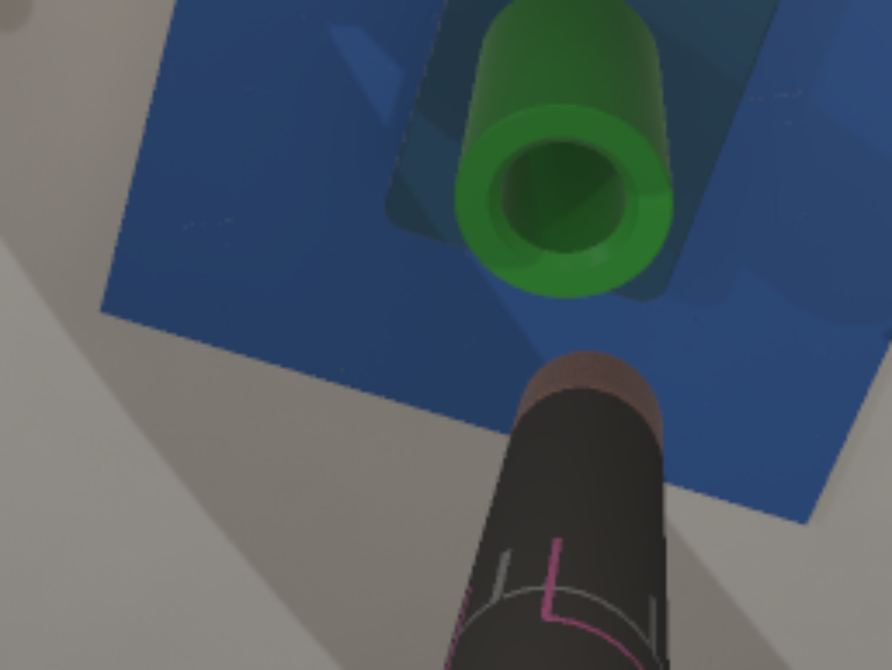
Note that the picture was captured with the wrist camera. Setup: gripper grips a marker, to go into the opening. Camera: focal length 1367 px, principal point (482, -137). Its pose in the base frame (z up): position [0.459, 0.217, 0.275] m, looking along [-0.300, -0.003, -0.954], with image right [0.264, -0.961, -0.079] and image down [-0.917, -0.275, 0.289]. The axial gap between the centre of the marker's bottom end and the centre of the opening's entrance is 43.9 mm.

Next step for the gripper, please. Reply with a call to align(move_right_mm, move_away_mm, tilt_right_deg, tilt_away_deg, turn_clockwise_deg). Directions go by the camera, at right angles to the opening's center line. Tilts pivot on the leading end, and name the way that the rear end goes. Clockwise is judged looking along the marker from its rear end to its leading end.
align(-4.1, -1.7, 3, 21, 0)
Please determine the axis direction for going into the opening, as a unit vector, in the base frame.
[0.00, 0.00, -1.00]
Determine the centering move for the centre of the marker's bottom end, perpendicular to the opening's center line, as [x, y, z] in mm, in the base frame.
[0.6, 4.4, 0.0]
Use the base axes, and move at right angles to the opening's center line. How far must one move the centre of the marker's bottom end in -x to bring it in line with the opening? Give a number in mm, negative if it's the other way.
-0.6
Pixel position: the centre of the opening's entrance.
(563, 204)
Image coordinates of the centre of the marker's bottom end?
(590, 421)
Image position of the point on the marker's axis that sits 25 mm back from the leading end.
(578, 509)
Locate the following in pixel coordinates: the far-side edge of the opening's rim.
(561, 259)
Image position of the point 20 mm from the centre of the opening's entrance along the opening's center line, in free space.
(559, 285)
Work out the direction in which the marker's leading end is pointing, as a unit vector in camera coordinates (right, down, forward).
[0.12, 0.07, 0.99]
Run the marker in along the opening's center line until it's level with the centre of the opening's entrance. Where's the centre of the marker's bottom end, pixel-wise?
(591, 216)
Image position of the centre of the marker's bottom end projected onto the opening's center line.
(554, 407)
